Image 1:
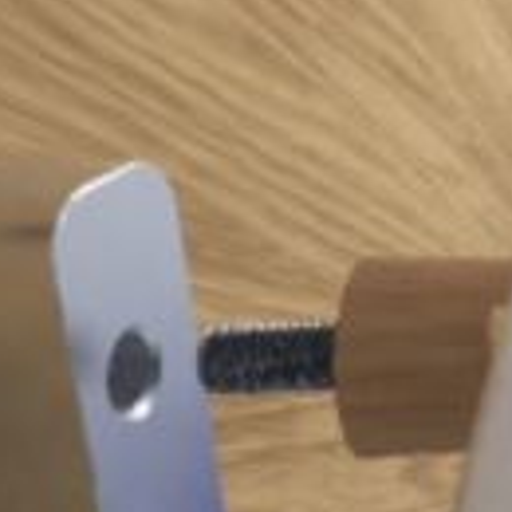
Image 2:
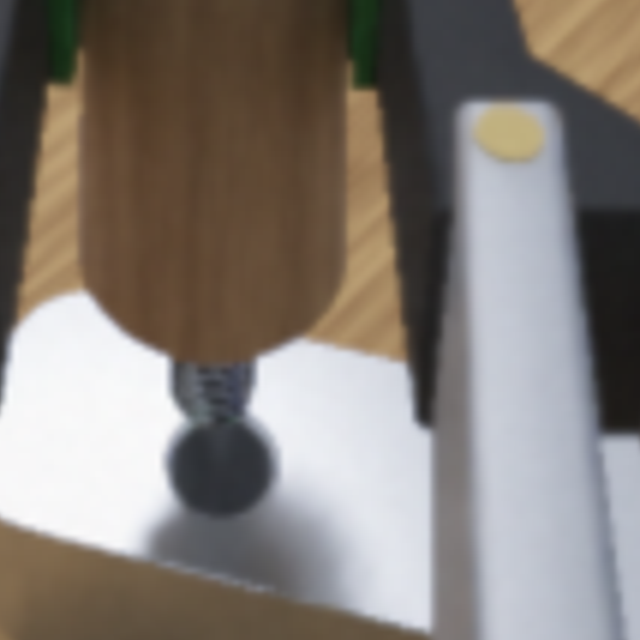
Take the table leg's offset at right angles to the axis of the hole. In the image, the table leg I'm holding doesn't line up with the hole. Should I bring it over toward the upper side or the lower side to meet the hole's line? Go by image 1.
lower
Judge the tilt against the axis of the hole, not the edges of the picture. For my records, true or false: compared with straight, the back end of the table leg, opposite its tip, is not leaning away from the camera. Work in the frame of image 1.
False
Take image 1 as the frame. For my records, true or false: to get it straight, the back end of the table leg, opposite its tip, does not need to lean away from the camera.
True
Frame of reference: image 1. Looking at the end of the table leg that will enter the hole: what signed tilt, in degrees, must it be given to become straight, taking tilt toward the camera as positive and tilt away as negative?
-1.9°
